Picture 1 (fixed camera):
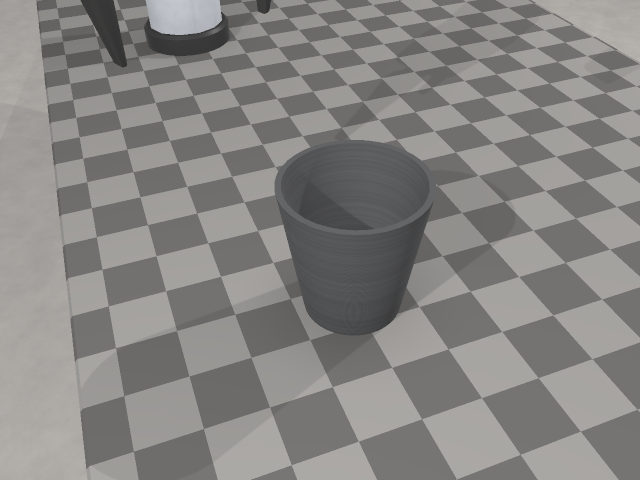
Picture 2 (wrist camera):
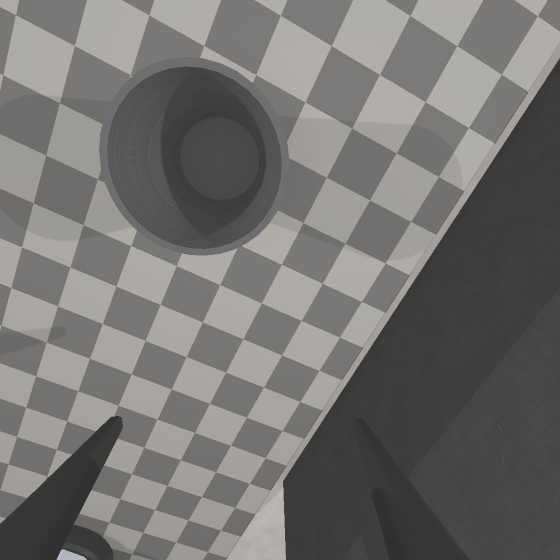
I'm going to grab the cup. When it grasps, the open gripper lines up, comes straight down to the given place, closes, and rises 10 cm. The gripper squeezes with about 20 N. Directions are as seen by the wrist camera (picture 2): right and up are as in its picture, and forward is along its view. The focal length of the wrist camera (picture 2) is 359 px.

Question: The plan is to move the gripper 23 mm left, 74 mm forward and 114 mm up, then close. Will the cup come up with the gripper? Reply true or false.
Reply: true

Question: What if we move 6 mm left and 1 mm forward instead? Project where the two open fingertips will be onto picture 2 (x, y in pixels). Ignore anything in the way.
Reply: (107, 420) and (336, 422)

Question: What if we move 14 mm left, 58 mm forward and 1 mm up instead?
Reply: (144, 377) and (306, 379)
